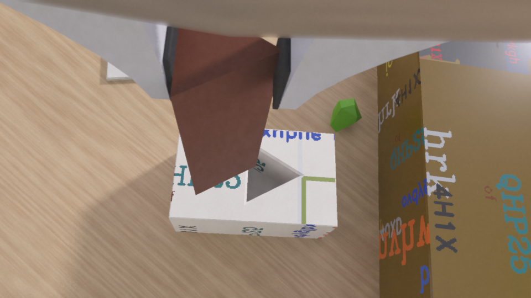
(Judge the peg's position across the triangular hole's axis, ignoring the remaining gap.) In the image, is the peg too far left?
Yes
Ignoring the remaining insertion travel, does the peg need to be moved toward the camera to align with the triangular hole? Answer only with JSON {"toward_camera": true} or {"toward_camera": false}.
{"toward_camera": false}
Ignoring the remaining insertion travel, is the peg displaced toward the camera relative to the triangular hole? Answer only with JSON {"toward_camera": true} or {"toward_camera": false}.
{"toward_camera": true}
